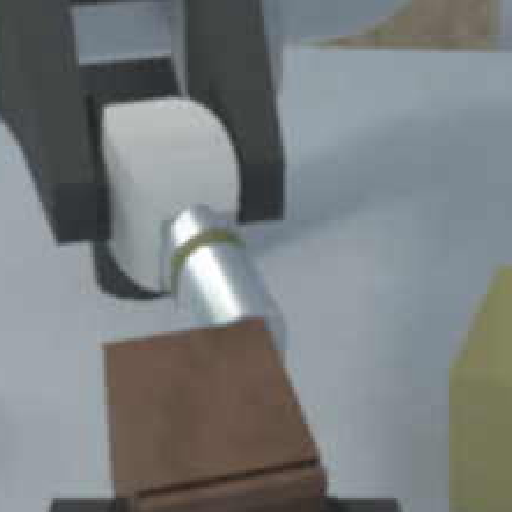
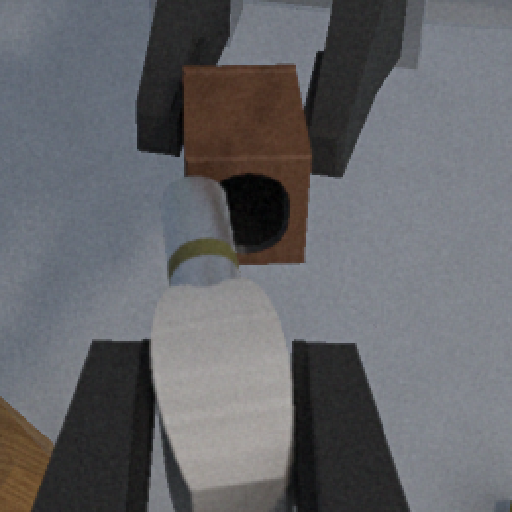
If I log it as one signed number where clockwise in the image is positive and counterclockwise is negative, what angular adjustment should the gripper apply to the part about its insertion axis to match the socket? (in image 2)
4°
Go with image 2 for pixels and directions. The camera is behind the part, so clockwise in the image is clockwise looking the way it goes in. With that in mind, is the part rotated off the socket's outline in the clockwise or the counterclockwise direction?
It's rotated off in the counterclockwise direction.
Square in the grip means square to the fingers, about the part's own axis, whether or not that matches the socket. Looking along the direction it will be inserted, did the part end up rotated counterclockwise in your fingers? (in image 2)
Yes
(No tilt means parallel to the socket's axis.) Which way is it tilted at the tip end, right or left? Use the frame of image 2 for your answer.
left
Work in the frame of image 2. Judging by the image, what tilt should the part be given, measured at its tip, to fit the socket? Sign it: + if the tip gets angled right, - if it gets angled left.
5°
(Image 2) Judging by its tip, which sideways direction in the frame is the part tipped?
Left
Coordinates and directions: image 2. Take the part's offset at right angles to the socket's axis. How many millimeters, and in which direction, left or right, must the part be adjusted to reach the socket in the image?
8 mm, right
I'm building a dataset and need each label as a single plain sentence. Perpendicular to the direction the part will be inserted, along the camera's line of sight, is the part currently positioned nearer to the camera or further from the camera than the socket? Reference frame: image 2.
It is positioned nearer to the camera.
